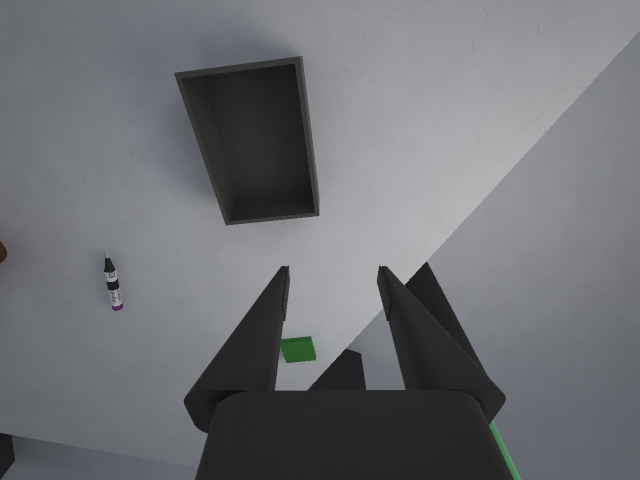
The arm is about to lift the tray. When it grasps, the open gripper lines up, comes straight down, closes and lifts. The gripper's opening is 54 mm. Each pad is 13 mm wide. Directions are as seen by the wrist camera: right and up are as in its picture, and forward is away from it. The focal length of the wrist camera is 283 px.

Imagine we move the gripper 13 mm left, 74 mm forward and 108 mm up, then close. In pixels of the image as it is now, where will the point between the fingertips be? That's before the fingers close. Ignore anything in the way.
(315, 139)

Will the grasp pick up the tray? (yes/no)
yes
